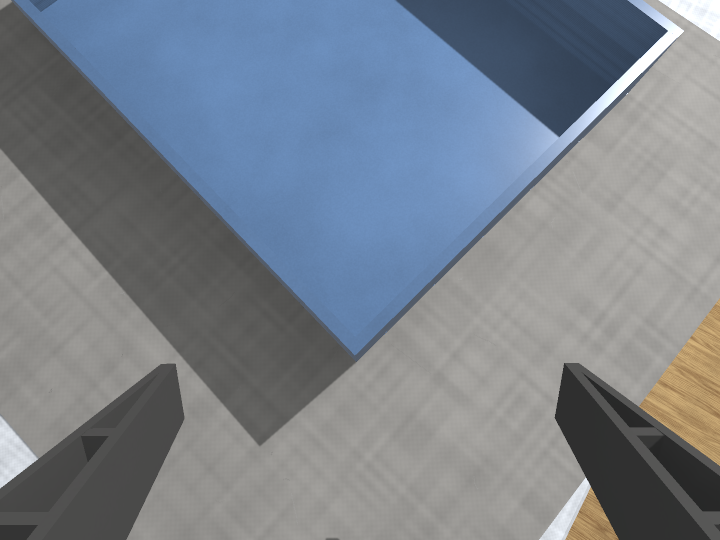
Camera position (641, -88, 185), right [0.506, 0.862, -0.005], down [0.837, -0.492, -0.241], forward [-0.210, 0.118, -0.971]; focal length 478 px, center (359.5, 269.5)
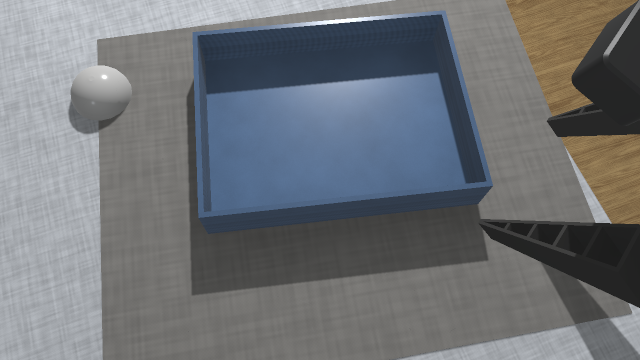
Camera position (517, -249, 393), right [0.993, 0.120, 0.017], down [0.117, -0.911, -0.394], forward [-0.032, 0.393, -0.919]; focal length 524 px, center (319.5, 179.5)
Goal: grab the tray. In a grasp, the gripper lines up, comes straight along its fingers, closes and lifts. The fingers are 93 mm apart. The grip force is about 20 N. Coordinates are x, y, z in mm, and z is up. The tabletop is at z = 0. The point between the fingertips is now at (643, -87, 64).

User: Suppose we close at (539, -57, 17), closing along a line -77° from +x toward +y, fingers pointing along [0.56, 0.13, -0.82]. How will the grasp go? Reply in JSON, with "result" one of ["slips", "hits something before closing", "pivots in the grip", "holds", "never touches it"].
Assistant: {"result": "hits something before closing"}
